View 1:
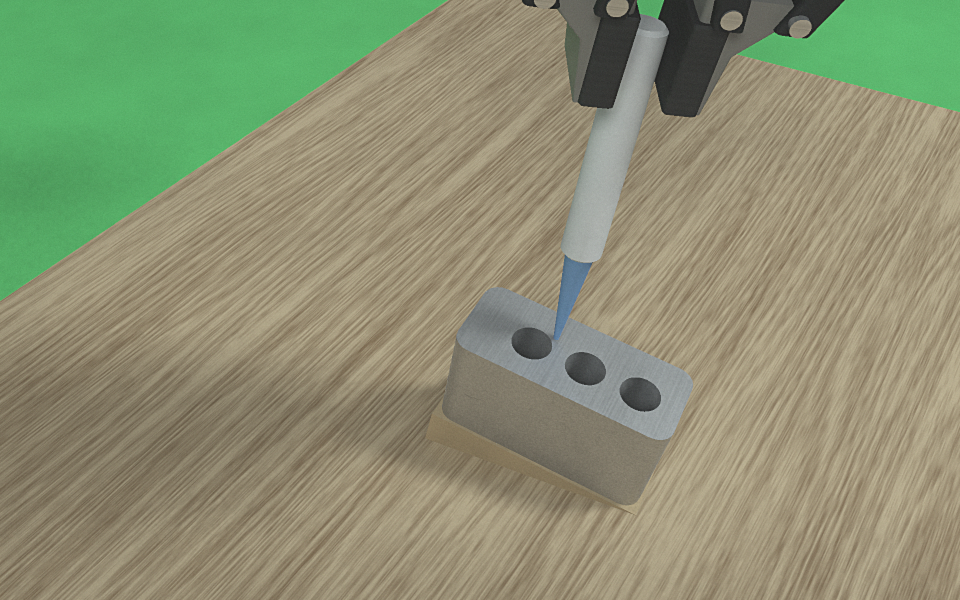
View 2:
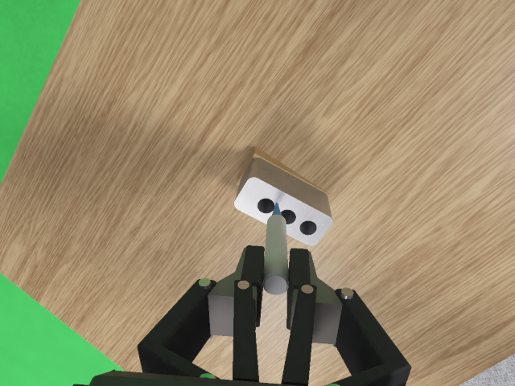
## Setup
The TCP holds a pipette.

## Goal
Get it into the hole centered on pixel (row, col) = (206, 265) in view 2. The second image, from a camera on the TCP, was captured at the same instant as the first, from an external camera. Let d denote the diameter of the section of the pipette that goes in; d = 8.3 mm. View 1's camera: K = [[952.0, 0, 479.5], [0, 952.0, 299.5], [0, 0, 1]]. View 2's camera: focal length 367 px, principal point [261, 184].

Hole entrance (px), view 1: [531, 343]
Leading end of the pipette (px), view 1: [556, 338]
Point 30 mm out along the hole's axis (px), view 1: [553, 271]
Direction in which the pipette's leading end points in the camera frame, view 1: [-0.16, 0.77, 0.62]
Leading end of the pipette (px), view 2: [276, 203]
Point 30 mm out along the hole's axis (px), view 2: [263, 230]
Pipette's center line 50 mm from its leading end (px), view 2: [276, 236]
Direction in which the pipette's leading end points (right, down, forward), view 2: [0.05, -0.31, 0.95]
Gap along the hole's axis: 0.3 mm
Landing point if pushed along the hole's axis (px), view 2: [276, 203]
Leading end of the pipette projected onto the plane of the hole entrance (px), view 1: [555, 338]

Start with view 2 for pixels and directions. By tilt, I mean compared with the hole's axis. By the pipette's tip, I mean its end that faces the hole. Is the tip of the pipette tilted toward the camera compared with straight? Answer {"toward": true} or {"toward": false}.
{"toward": false}

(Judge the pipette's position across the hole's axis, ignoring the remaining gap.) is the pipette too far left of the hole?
no

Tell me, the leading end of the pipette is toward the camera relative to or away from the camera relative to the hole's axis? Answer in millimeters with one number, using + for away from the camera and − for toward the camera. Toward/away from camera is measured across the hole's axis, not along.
-2.7

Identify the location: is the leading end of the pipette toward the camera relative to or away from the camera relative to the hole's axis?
Toward

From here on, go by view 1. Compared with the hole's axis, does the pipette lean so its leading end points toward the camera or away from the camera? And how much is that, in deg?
Toward, 8 degrees

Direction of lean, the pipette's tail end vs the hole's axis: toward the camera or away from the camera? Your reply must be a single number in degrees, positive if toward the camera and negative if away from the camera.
-8
